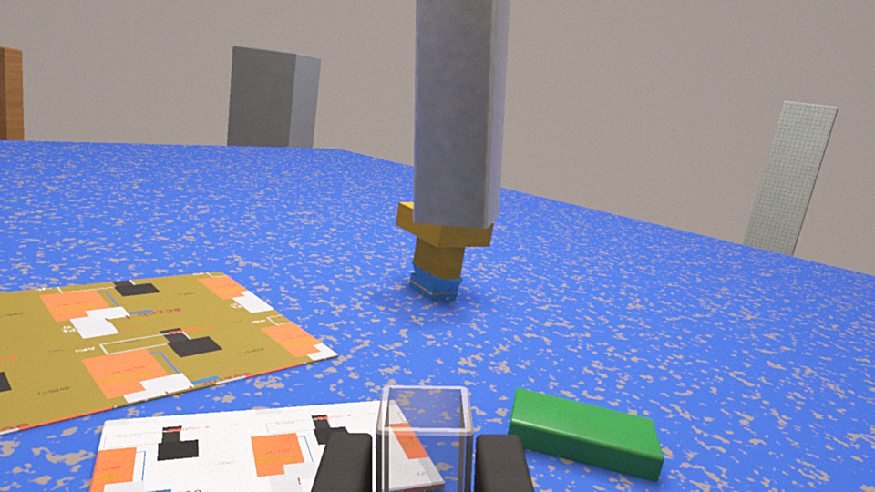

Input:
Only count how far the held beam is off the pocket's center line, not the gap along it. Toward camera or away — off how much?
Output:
1.4 mm toward the camera.
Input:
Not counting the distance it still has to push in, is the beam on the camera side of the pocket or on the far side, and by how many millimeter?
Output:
On the camera side, 1.4 mm.
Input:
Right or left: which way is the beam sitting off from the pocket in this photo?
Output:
right
